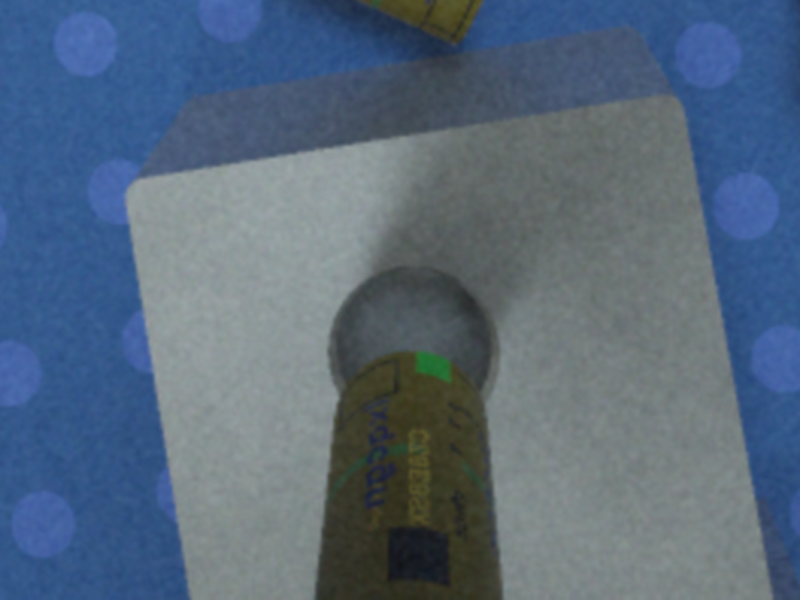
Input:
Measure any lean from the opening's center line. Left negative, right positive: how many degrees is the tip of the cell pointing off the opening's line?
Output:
-2°

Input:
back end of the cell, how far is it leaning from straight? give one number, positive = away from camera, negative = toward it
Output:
+3°
